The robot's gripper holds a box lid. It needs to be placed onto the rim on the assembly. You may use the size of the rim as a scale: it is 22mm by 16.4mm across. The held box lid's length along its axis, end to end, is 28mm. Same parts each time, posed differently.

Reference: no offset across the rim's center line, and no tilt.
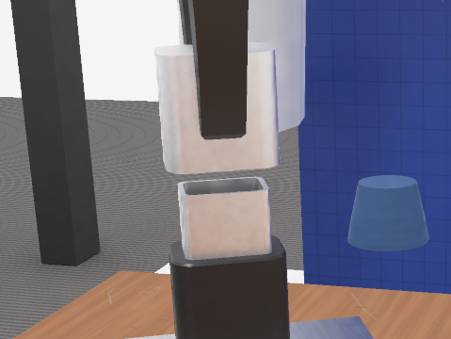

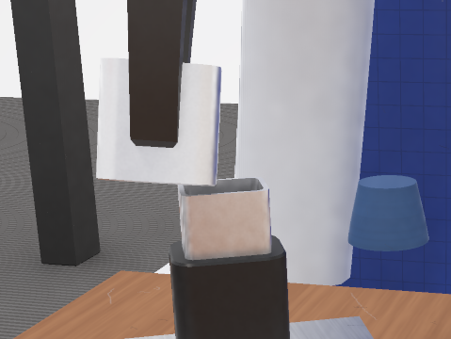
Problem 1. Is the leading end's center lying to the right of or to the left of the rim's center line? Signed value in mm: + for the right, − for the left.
-15.8
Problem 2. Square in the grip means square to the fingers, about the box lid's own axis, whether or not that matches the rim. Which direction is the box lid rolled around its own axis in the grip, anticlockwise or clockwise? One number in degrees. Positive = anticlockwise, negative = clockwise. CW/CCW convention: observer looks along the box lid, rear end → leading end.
0.0
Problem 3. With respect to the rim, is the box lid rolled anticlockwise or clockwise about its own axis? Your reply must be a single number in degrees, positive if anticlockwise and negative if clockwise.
-6.5

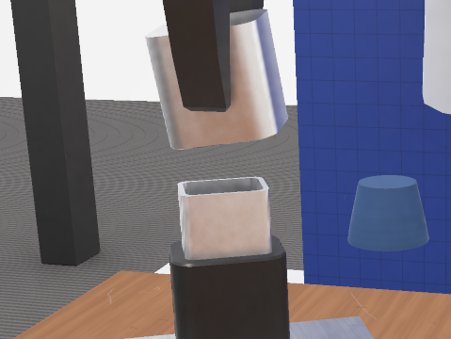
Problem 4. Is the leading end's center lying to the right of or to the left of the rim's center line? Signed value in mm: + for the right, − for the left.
2.8
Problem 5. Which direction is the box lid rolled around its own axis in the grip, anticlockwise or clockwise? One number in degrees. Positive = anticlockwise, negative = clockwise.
-0.2
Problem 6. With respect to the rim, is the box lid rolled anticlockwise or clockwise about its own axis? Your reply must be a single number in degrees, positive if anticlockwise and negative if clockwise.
-20.0

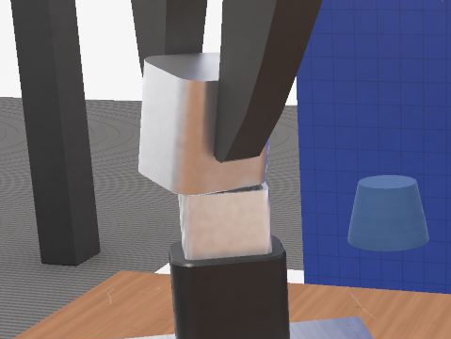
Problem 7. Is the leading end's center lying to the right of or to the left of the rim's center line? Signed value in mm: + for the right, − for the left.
-4.9
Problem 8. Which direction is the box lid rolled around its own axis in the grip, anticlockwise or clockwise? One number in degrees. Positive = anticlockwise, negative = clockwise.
0.0
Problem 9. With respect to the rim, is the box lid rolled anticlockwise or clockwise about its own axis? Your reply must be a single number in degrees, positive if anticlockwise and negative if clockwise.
30.2

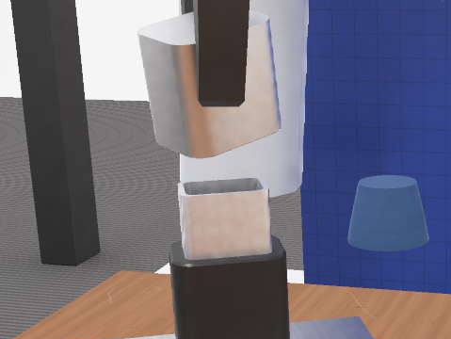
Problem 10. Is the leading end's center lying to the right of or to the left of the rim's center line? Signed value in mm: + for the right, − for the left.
-0.1
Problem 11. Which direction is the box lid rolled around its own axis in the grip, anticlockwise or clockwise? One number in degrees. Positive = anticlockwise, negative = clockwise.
28.2
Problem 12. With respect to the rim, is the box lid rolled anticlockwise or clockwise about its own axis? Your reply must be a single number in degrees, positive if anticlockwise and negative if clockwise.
29.4

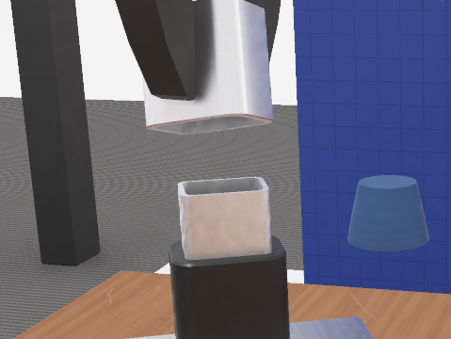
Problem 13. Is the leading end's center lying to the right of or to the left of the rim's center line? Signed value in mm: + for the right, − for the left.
-2.0
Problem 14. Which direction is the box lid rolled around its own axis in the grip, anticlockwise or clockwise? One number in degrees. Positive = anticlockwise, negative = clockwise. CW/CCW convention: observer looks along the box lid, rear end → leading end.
6.5
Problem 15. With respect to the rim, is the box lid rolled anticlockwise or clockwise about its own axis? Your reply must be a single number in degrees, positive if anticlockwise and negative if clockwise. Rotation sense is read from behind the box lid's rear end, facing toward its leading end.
-34.1

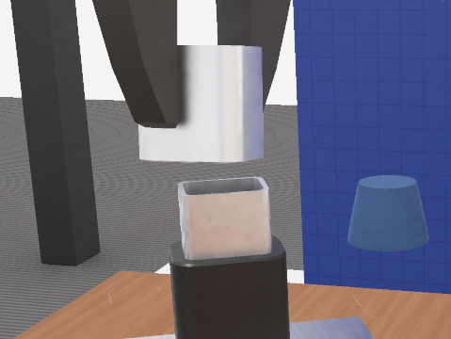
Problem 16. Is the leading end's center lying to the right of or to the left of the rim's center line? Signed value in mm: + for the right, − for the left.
-4.7
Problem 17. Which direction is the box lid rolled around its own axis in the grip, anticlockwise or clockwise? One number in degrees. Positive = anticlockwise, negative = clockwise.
18.9
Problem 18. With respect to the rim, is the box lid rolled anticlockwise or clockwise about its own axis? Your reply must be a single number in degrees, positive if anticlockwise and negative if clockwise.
-27.9

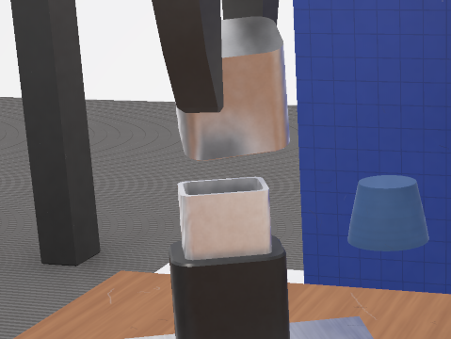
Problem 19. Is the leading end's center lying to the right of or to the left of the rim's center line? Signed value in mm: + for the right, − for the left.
3.7
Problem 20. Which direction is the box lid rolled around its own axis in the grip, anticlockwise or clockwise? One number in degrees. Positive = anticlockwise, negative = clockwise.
27.0
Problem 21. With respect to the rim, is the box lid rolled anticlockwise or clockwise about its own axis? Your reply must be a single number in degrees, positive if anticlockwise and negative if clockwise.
1.1
